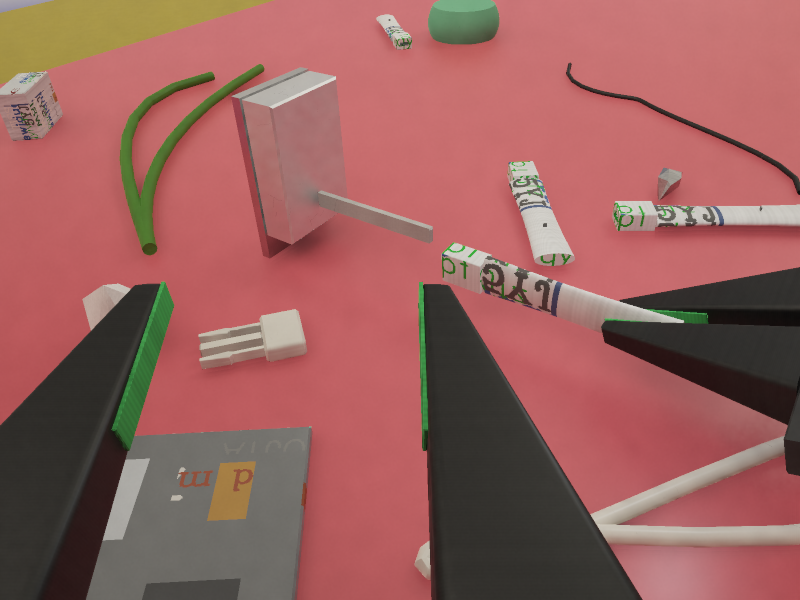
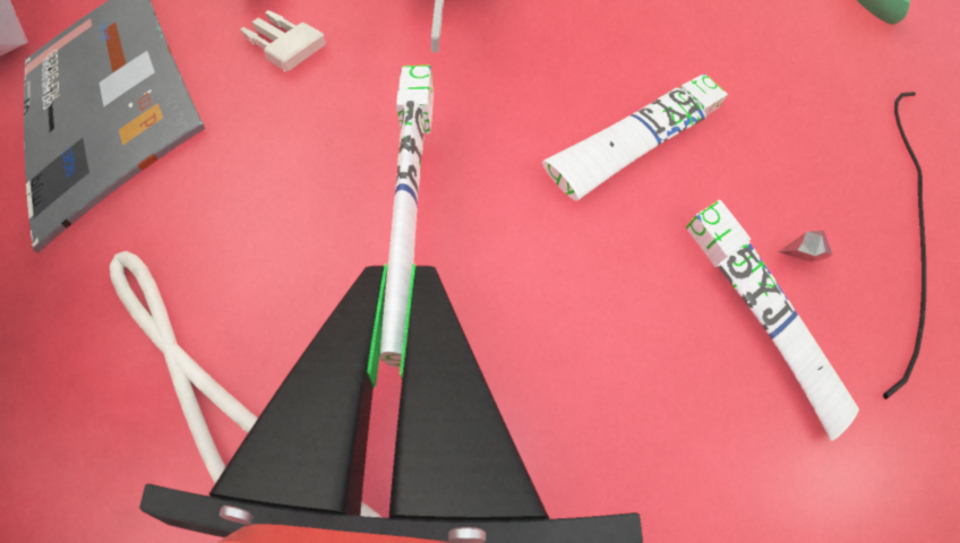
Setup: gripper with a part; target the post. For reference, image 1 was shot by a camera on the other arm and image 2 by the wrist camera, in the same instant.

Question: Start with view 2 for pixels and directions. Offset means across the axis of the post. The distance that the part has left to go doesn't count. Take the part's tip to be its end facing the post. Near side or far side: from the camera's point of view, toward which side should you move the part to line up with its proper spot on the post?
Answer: Near side
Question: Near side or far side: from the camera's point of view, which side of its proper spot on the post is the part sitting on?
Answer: Far side
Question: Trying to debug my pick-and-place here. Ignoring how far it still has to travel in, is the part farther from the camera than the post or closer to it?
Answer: Farther
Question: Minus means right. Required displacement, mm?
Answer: -4 mm
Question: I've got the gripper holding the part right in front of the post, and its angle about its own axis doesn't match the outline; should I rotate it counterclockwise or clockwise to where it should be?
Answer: Rotate it 3.2° clockwise.
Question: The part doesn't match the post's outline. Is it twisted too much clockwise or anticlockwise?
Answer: anticlockwise
